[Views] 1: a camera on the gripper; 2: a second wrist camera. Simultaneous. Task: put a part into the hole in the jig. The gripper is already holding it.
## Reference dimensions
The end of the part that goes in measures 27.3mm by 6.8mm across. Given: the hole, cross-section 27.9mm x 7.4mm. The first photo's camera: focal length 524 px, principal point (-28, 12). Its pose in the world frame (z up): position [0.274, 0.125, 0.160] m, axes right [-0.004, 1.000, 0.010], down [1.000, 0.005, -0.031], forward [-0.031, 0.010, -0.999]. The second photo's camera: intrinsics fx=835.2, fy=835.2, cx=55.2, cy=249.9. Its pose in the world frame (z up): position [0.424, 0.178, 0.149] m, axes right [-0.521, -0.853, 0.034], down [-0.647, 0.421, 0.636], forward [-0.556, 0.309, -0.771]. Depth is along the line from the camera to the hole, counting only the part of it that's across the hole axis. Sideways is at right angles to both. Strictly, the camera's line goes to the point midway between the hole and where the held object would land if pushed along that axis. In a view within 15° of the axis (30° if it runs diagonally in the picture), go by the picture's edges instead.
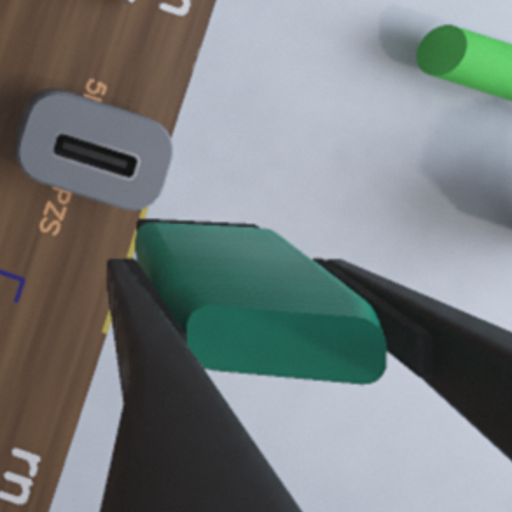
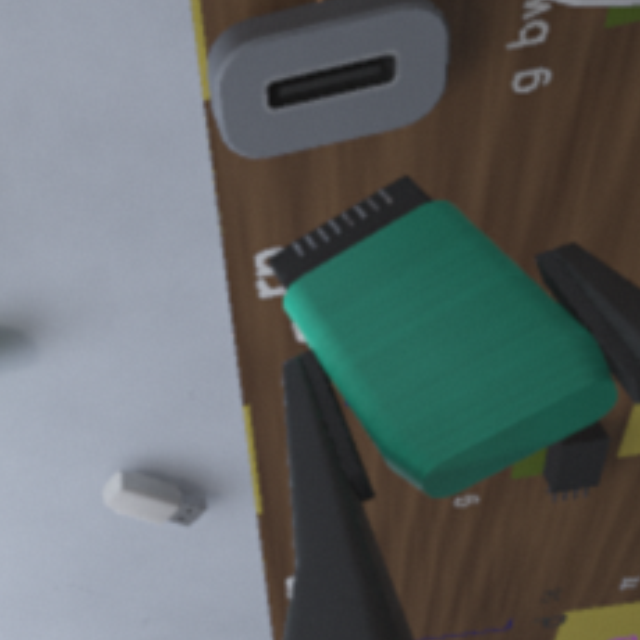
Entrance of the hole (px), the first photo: (95, 155)
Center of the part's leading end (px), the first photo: (197, 235)
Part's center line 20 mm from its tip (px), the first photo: (224, 269)
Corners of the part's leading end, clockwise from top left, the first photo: (135, 217), (259, 223), (261, 254), (136, 247)
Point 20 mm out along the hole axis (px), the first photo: (112, 172)
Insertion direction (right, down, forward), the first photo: [-0.01, 0.03, 1.00]
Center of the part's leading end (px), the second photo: (341, 228)
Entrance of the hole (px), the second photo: (330, 82)
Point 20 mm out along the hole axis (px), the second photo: (359, 130)
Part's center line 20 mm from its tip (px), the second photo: (403, 302)
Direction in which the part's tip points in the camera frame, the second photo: [-0.21, -0.59, 0.78]
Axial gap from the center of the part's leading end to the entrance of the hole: 50.7 mm
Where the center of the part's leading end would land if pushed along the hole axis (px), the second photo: (272, 85)
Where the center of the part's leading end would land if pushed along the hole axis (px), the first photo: (129, 174)

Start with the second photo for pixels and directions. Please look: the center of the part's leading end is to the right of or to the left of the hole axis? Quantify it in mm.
10.9 mm left

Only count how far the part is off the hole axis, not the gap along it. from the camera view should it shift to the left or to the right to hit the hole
to the right

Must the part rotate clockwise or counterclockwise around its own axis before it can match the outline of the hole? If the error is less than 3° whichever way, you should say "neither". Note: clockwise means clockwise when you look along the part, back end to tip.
Clockwise

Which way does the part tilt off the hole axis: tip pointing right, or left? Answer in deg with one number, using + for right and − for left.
-10

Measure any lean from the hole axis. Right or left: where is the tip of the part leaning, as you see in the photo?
left
